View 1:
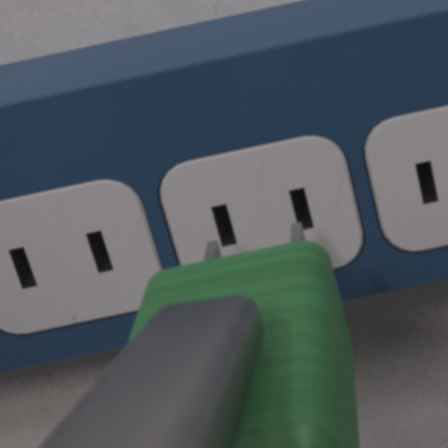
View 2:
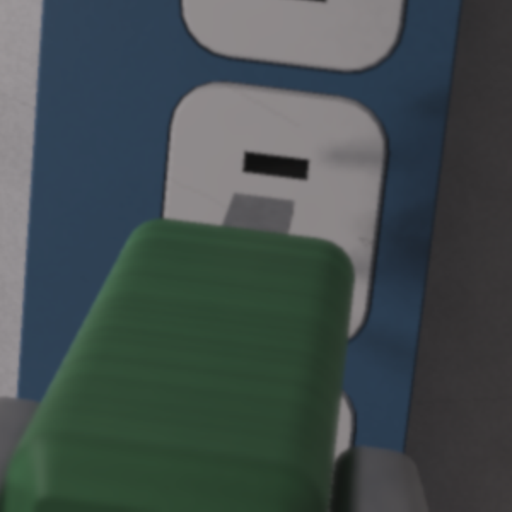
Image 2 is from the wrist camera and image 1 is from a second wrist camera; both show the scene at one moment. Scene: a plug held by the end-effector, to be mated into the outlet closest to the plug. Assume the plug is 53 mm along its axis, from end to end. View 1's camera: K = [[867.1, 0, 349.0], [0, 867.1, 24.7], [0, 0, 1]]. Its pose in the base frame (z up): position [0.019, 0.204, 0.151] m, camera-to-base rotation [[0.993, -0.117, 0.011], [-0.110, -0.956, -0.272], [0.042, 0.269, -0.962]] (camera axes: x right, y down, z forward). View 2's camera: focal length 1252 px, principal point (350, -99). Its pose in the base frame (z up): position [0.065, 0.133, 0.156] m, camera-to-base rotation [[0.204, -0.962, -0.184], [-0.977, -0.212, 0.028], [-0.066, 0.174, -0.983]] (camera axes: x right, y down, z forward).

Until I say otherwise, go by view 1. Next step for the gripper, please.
It's lined up and straight, so push it straight in.
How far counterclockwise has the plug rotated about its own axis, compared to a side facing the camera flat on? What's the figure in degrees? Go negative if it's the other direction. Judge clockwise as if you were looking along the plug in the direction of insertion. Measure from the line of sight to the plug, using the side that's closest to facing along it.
+19
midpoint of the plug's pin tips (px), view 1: (259, 248)
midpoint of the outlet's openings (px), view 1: (262, 217)
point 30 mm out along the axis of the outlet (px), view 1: (250, 331)
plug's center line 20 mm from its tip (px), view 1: (250, 331)
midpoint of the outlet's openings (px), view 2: (270, 219)
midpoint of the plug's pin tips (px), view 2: (258, 258)
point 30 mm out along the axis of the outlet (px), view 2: (226, 363)
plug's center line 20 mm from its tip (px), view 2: (228, 361)
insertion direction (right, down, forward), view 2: [0.07, -0.17, 0.98]
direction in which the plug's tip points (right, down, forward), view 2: [0.06, -0.17, 0.98]
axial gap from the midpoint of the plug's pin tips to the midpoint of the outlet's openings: 9.8 mm
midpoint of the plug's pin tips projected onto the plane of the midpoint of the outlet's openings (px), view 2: (270, 219)
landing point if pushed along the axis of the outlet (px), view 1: (262, 217)
